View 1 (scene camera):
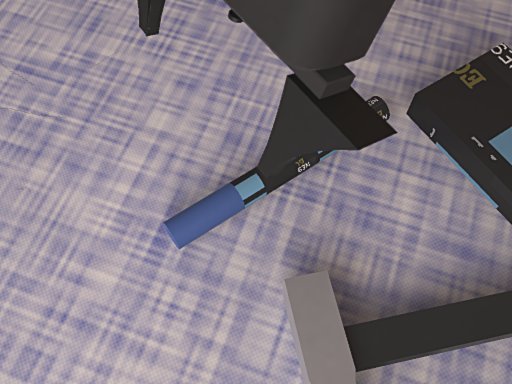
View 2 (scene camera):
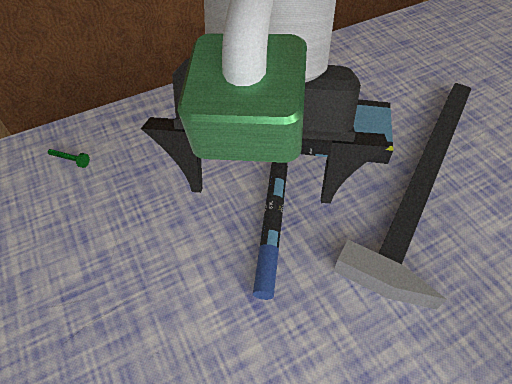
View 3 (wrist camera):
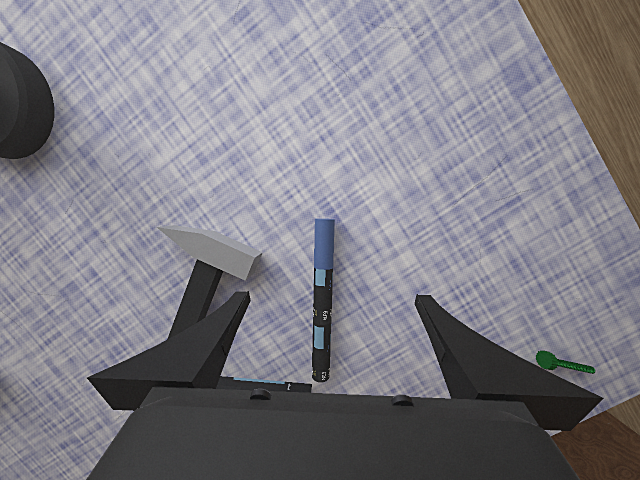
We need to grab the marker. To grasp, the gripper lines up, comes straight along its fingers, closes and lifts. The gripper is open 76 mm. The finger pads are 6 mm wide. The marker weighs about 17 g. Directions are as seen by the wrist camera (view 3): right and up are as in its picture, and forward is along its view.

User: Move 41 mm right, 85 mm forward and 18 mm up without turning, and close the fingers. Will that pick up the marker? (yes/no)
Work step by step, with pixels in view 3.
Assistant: Open fingertips: (329, 249) and (422, 249)
Their height above the table: 5 mm
Way in: a finger hits the marker at (323, 259).
Answer: no

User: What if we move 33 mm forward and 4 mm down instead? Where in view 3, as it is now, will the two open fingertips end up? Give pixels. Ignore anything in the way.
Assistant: (266, 289) and (392, 291)

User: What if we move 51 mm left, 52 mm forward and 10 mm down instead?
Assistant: (199, 291) and (308, 293)

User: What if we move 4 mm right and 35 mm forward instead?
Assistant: (273, 281) and (398, 283)

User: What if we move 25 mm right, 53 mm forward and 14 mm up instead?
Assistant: (309, 257) and (419, 258)

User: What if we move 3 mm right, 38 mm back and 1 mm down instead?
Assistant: (220, 329) and (479, 337)

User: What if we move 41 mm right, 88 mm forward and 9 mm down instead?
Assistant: (329, 281) and (419, 282)

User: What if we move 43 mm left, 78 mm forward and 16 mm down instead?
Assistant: (226, 292) and (320, 293)
